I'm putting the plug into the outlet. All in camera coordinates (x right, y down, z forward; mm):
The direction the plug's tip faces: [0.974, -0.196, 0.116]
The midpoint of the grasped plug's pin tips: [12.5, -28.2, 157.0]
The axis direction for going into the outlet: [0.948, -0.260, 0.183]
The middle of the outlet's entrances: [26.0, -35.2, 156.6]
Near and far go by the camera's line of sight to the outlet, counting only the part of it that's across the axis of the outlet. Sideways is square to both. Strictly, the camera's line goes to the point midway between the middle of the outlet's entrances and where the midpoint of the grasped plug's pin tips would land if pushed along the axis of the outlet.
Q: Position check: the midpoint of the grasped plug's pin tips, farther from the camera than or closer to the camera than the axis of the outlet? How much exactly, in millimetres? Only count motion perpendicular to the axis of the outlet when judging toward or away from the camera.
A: Farther, 2.5 mm
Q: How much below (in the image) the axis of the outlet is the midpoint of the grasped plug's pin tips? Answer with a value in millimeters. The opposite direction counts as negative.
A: +3.6
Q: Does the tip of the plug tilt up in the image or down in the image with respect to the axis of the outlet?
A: Down
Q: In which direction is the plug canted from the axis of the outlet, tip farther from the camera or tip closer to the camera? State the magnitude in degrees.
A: Closer, 4°
